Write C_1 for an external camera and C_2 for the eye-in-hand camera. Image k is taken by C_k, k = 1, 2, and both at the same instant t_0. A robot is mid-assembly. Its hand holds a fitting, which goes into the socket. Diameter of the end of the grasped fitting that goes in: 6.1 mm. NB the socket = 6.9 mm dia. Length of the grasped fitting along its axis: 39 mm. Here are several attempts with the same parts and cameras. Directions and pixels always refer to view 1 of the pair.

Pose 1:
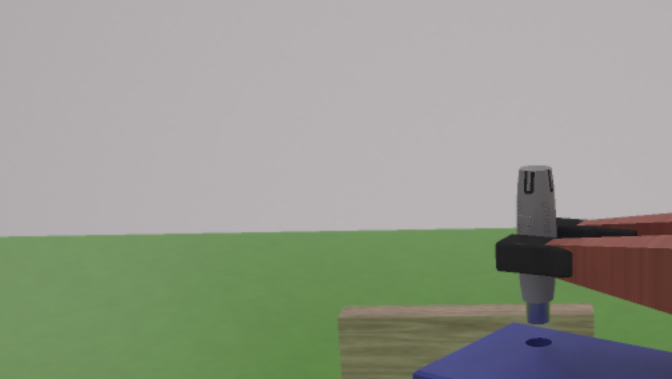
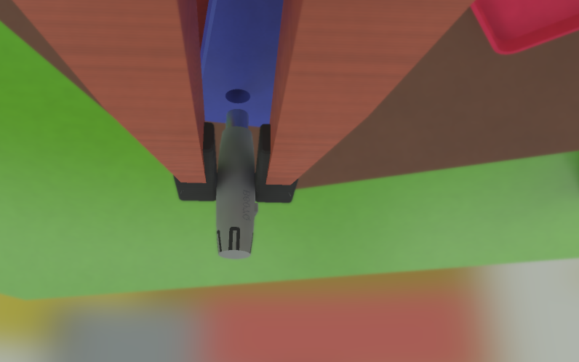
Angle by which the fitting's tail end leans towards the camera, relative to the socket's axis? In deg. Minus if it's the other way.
0

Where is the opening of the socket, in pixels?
[538, 342]

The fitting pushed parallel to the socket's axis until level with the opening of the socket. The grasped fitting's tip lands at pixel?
[538, 342]

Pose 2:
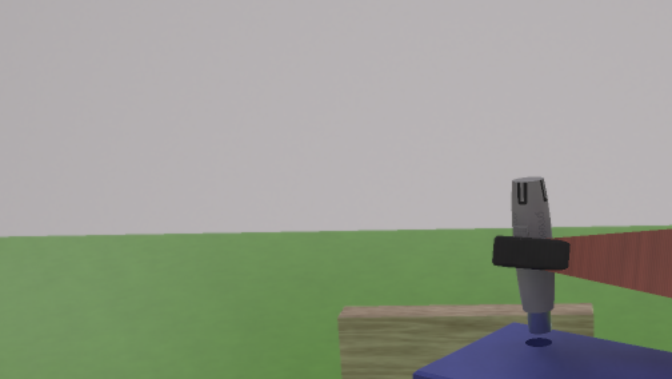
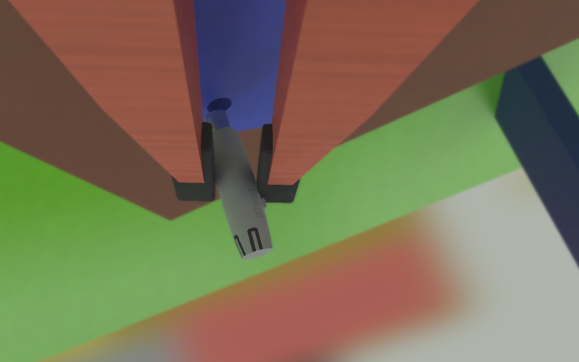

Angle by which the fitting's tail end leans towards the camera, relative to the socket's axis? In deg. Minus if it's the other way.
-2

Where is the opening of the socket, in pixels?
[538, 342]

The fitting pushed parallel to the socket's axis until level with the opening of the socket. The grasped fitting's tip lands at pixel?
[540, 340]

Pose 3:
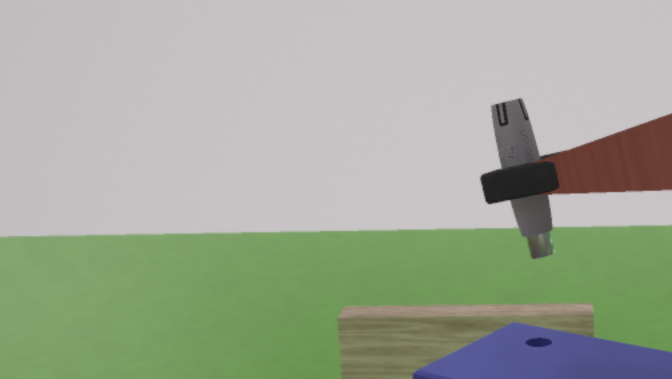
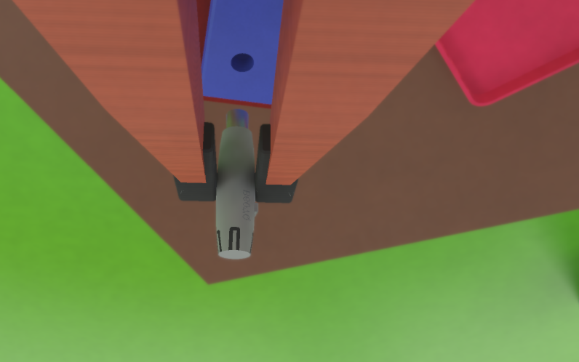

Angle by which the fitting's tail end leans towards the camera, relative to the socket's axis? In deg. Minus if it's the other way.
-7

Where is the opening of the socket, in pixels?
[538, 342]

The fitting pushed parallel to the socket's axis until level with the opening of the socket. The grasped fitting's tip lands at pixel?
[544, 340]

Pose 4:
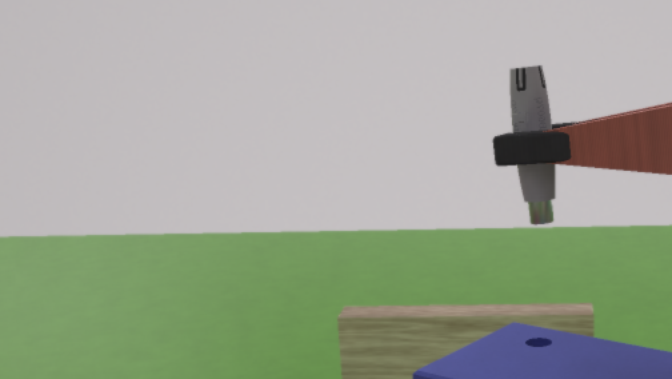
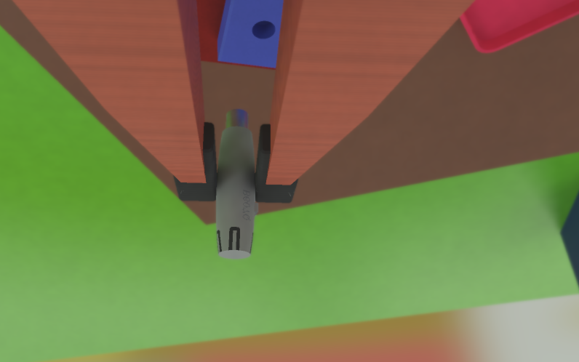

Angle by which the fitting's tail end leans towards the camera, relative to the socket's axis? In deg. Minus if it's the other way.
-5

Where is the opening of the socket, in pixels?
[538, 342]

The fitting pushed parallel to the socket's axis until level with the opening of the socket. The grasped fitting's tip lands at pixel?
[544, 331]

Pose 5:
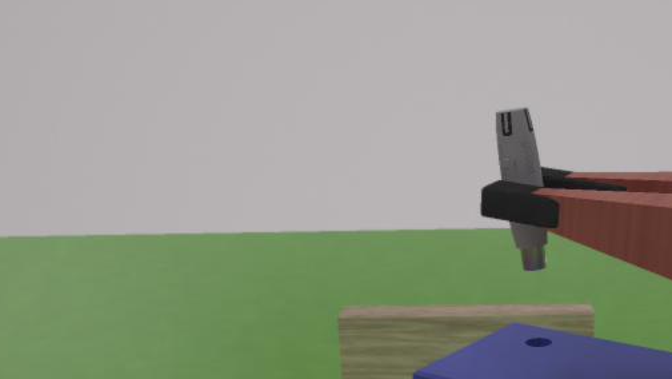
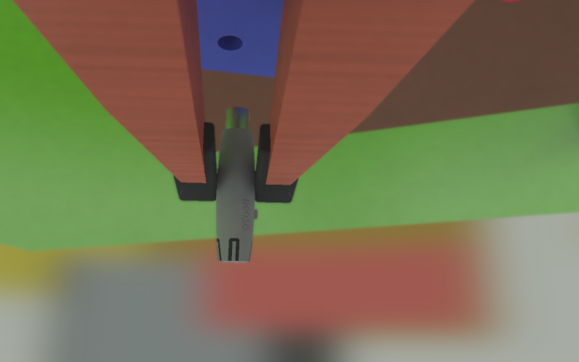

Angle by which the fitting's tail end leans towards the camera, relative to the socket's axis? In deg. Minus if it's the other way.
-3

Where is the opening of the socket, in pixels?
[538, 342]

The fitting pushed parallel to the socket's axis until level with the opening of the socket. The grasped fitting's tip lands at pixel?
[536, 345]
